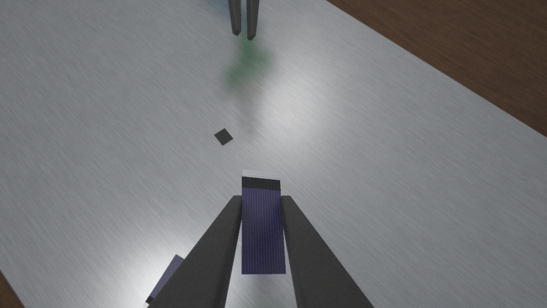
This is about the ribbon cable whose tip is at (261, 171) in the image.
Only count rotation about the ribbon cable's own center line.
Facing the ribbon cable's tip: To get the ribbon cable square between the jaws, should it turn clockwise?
yes
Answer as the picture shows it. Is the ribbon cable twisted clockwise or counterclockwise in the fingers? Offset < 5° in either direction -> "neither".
clockwise
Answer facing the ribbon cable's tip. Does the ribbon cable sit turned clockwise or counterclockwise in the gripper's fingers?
counterclockwise
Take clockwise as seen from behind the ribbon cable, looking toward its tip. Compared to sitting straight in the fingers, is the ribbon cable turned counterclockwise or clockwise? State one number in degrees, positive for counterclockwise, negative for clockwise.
-17.8
